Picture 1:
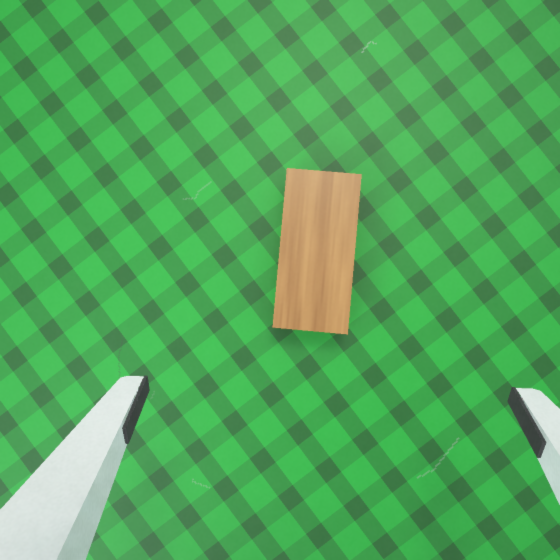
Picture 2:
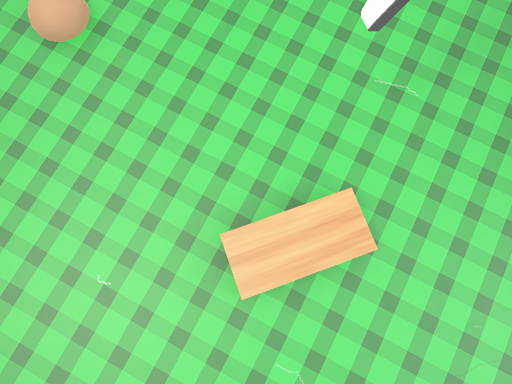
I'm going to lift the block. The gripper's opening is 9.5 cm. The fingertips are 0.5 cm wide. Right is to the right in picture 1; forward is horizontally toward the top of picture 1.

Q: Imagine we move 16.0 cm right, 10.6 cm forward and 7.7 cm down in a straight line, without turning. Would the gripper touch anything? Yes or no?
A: Yes
